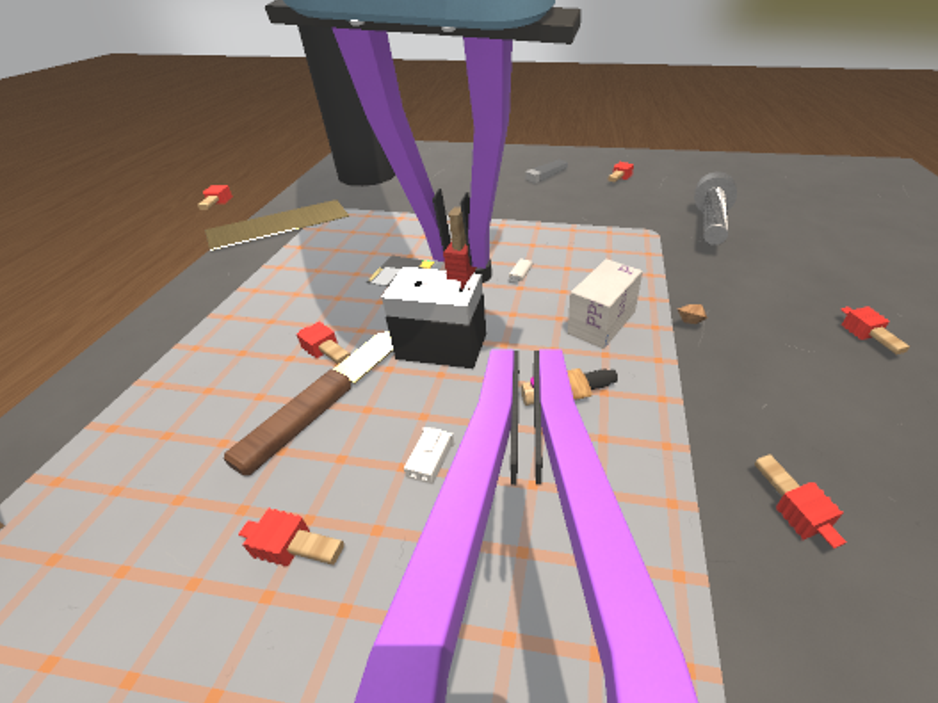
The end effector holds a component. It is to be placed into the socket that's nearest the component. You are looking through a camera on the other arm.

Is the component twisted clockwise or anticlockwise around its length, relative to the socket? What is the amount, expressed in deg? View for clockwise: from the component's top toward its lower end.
Unclear from this view: somewhere between 11° clockwise and 49° anticlockwise. I'd look again from closer, or from another side.
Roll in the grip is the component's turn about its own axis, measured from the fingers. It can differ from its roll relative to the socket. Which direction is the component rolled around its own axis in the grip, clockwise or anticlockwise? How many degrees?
Hard to tell from this view: probably between 41° clockwise and 19° anticlockwise. A closer look or another angle would help.
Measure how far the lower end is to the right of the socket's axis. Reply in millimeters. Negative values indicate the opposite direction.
1
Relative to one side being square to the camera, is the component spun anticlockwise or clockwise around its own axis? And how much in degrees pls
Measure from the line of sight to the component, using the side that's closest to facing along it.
Can't tell exactly from this view: probably between 63° clockwise and 2° clockwise. I'd look again from closer, or from another side.
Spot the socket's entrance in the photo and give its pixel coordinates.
(461, 288)
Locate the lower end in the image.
(463, 285)
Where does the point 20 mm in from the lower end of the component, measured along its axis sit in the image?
(460, 255)
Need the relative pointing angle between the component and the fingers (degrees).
11°
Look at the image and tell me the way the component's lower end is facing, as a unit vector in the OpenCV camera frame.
[0.00, 0.77, 0.64]
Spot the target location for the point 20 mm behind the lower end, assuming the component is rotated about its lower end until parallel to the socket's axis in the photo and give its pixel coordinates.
(460, 255)
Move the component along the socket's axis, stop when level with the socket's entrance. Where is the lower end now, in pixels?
(464, 290)
